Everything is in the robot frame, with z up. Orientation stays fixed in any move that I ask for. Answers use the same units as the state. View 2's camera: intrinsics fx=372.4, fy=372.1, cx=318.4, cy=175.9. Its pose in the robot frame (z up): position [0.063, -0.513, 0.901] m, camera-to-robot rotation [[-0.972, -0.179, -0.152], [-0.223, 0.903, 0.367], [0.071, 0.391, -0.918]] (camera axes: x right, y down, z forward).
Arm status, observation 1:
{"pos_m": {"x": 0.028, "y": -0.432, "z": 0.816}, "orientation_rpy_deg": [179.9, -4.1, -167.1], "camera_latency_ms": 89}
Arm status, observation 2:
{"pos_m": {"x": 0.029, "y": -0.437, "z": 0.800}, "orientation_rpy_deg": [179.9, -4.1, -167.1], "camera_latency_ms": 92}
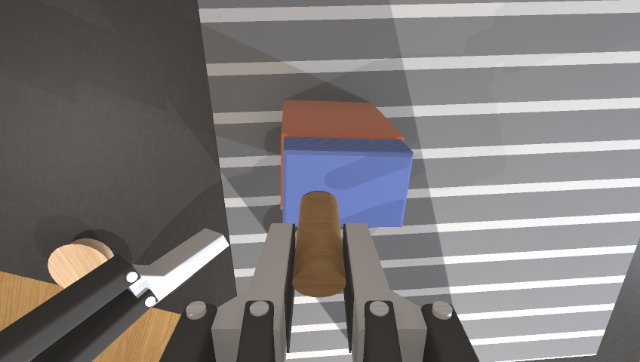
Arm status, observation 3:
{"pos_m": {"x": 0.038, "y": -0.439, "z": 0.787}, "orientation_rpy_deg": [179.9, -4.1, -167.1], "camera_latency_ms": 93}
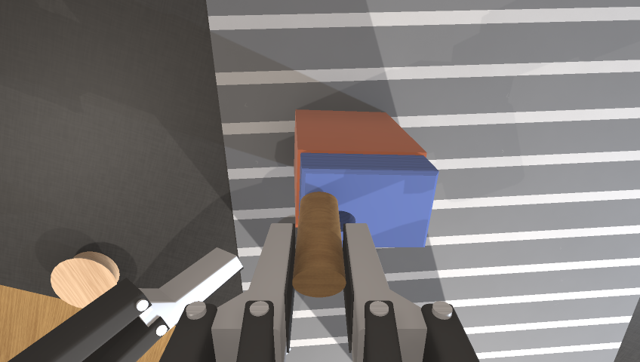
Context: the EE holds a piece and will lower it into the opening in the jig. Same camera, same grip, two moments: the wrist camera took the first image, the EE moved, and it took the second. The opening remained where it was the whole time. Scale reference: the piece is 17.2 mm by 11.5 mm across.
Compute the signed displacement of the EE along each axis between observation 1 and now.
{"x": 0.010, "y": -0.007, "z": -0.029}
